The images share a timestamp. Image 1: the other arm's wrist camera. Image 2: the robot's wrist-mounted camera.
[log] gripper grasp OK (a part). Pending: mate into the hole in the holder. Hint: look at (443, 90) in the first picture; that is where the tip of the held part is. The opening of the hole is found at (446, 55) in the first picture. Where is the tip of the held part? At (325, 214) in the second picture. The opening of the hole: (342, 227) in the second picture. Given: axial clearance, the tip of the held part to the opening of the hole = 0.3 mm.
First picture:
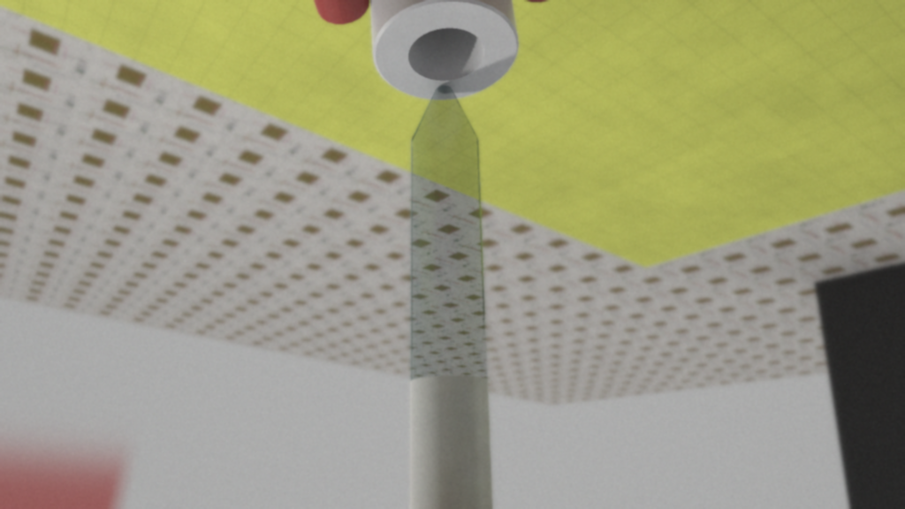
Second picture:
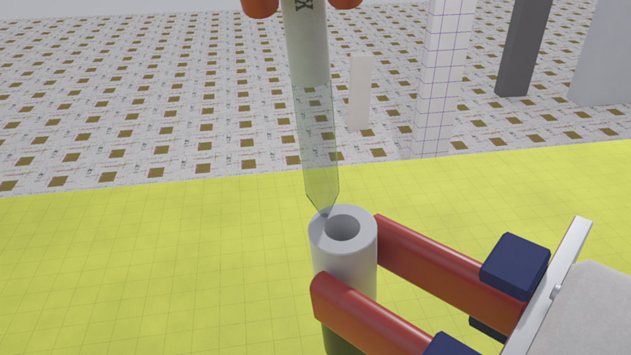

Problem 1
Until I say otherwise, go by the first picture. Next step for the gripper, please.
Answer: Swing the part's rear end 4° right and 4° towards the camera, pivoting on its leading end. Move the part 0.10 cm right and 0.81 cm towards the camera. Then guide it straight in.

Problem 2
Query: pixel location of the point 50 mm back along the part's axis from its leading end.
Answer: (449, 384)

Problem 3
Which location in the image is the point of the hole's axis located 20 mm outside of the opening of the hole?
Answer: (457, 163)

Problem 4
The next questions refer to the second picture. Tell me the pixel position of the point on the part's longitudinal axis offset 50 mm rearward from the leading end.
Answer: (310, 77)

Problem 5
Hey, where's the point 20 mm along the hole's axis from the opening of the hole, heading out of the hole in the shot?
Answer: (339, 182)

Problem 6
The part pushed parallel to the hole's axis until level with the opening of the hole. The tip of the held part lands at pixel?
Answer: (325, 215)

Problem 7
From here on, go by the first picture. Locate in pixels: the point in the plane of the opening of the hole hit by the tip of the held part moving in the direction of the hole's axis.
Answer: (443, 88)

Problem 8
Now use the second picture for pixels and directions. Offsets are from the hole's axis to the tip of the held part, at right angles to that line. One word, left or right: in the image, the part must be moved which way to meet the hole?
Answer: right
